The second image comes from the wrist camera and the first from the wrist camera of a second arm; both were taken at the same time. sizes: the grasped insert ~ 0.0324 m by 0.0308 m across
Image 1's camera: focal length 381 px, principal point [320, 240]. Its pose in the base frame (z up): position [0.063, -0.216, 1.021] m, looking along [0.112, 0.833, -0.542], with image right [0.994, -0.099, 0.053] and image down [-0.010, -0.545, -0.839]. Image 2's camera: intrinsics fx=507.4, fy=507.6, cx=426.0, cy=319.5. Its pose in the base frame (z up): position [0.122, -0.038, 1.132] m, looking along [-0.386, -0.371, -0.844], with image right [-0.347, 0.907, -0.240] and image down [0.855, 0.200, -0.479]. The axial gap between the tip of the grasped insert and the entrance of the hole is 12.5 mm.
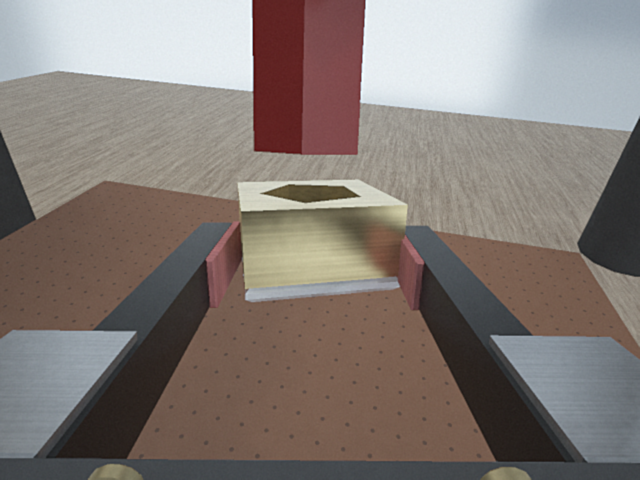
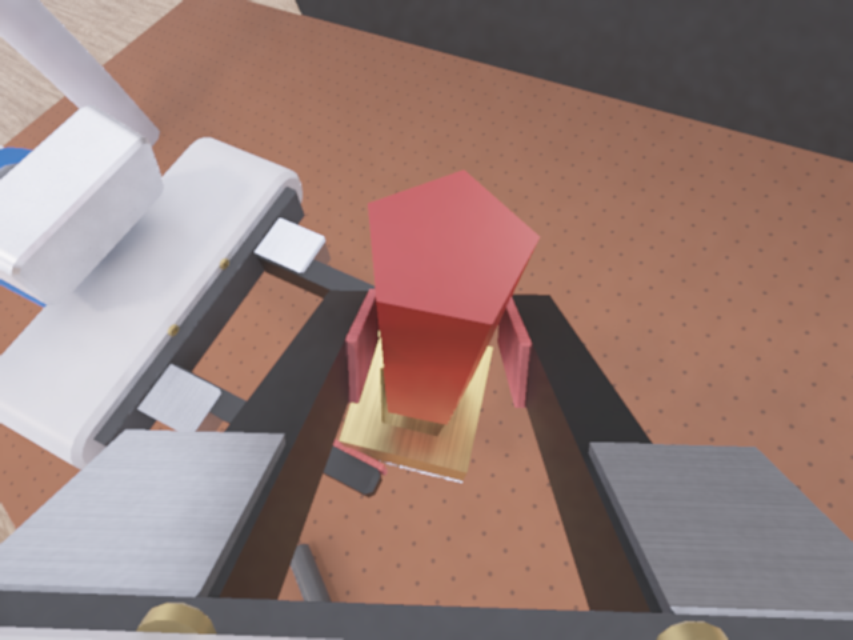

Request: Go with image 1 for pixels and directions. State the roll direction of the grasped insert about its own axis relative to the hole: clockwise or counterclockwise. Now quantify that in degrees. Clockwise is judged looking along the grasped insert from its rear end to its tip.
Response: counterclockwise, 3°
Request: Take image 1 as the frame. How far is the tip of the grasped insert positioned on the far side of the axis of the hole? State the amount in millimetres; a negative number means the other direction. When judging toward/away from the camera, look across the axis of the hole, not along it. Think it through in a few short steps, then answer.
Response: Image 1: tip at [306, 152], hole at [311, 192]
Image 2: tip at [425, 378], hole at [419, 392]
Let g be the gap along the axis, d the offset away from image 1's camera, and s the offset to the right in image 1
s ≈ -1.7 mm
In image 1 it looks 12.6 mm out along the axis: 0.98 g + 0.19 d = 12.6
In image 2 it looks 2.3 mm across the axis (right is positive): 0.89 d - 0.45 s = 2.3
Solving: g = 12.5 mm, d = 1.7 mm
Answer: 1.7
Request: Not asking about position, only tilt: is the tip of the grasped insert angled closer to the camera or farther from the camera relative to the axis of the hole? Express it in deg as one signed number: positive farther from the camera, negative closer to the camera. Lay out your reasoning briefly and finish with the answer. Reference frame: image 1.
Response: If it were straight, the grasped insert would be seen about 85° from end-on
It's seen about 88° from end-on
Its rear end leans 88 - 85 = 3° farther from the camera, so its tip points closer to the camera
Answer: -3
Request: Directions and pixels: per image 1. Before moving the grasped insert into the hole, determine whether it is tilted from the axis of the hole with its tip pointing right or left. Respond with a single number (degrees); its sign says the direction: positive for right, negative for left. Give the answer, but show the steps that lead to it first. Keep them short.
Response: Tip at [306, 152]
30 mm back along its center line: [308, 51]
If it were straight, that would be at [307, 50]
The difference has a component of 1.8 px right
At about 3.33 px/mm, that's 1.8 / 3.33 = 0.5 mm
Its rear end leans asin(0.5 / 30) = 1° that way, so its tip points left
Answer: -1
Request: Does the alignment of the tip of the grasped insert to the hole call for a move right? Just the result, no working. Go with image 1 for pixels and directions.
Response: yes
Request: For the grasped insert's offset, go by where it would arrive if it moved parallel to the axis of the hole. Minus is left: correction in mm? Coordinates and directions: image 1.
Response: 1.7 mm
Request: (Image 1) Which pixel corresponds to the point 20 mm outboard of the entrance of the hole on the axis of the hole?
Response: [312, 128]
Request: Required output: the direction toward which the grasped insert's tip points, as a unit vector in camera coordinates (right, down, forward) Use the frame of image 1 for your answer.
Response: [-0.03, 0.97, 0.26]
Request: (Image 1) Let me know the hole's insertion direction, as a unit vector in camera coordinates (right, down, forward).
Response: [-0.01, 0.95, 0.31]
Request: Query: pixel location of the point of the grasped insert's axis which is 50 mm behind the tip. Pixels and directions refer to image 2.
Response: [435, 323]
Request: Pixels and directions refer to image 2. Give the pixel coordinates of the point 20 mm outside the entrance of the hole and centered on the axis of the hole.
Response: [418, 374]
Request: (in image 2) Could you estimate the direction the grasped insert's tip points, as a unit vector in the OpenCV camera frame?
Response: [-0.05, 0.38, 0.92]
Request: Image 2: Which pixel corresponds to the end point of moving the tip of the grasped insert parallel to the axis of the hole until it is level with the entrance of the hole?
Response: [425, 389]
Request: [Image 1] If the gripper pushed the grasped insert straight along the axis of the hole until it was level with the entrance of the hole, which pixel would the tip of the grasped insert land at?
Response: [306, 191]
